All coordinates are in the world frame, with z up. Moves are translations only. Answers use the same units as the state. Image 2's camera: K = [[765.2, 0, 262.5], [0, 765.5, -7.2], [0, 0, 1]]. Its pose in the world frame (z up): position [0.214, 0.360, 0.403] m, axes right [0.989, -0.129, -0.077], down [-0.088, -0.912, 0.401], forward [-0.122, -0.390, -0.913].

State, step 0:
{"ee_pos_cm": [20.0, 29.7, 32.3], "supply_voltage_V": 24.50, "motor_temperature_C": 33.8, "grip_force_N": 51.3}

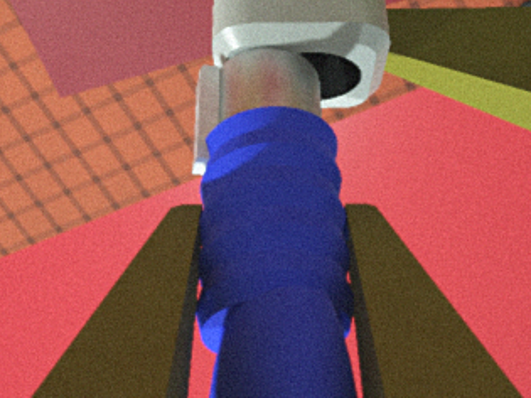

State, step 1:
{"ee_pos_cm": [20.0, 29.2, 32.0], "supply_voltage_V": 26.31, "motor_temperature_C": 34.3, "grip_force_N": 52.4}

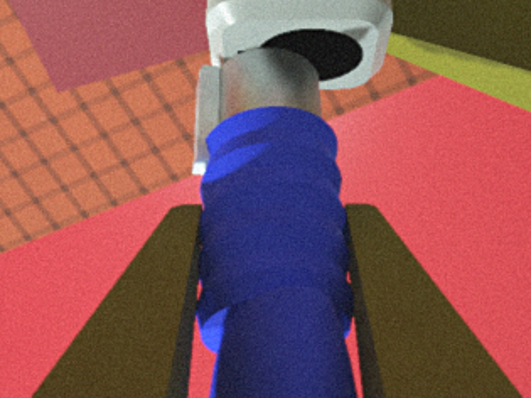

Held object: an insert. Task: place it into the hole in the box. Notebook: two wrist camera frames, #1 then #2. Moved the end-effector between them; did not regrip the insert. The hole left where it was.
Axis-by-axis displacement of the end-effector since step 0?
[0.0, -0.5, -0.3]
